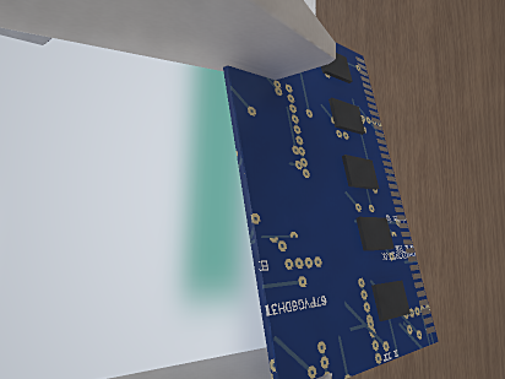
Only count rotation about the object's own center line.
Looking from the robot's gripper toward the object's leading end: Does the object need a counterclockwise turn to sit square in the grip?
No
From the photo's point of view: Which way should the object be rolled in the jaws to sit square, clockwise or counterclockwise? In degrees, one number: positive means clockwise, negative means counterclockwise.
18
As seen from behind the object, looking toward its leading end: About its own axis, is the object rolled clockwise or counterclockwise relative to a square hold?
Counterclockwise
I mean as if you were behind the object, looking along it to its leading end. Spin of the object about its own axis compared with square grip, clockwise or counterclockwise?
Counterclockwise
